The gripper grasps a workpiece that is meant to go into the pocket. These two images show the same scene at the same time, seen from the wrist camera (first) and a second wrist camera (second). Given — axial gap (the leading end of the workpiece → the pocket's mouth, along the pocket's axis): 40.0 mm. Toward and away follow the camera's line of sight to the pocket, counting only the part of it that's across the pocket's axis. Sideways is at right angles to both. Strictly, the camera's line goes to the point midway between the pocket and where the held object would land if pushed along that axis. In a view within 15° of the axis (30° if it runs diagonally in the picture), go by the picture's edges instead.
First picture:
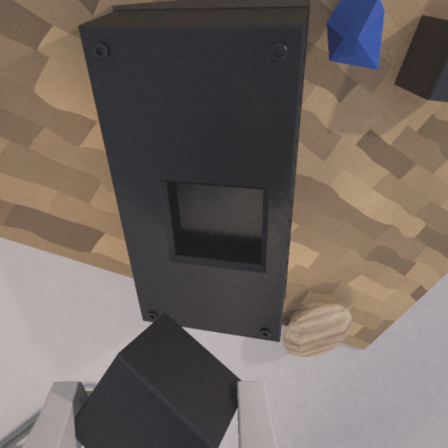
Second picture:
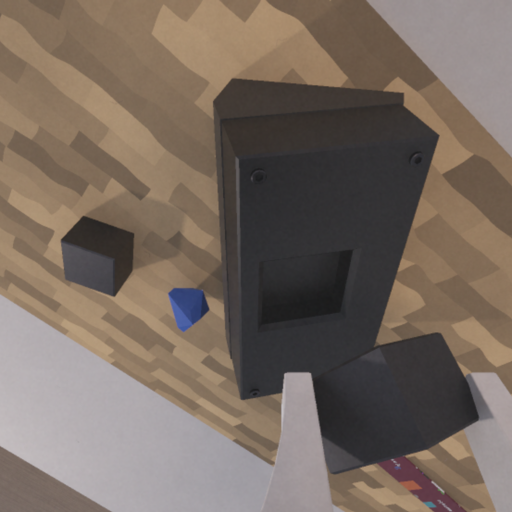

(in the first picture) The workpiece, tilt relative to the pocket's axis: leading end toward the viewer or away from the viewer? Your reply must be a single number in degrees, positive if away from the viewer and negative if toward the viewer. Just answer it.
21
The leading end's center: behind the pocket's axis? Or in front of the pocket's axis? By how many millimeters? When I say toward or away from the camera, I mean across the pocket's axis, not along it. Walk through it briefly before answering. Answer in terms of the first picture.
The first picture: leading end at [179, 380], pocket at [214, 228]
The second picture: leading end at [367, 358], pocket at [306, 292]
Let g be the gap along the axis, d the offset away from the first picture's camera, and s the offset to the right in the first picture
s ≈ 3.8 mm
In the first picture it looks 38.2 mm out along the axis: 0.65 g + 0.76 d - 0.02 s = 38.2
In the second picture it looks 19.8 mm out along the axis: 0.75 g - 0.53 d - 0.4 s = 19.8
Solving: g = 39.9 mm, d = 16.2 mm
=> Behind, 16.2 mm
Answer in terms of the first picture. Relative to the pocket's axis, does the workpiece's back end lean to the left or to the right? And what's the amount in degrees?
Left, 15 deg
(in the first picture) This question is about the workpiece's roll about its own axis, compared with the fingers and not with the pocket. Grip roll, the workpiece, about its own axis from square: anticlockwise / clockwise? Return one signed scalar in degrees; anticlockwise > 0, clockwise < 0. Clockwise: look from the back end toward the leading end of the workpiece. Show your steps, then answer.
Across its leading end, its midline runs from [143, 347] to [217, 415]
Square in the fingers, that would run from [137, 370] to [225, 390]
So it's rolled about 36° clockwise
=> -36
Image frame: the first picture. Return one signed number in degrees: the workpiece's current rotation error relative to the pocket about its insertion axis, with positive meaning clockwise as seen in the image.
29
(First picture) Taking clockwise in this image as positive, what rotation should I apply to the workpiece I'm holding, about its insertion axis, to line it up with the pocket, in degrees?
-29°
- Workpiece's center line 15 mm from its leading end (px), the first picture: [148, 421]
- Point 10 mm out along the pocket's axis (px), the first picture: [207, 250]
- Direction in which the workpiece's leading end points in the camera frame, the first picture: [0.37, -0.15, 0.92]
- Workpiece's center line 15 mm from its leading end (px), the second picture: [397, 422]
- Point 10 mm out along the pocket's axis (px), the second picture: [316, 315]
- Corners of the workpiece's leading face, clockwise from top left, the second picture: [299, 385], [377, 345], [436, 332], [360, 368]
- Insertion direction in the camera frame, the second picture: [-0.20, -0.66, 0.72]
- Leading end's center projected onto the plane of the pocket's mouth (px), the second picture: [314, 252]
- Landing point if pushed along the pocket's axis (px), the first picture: [214, 268]
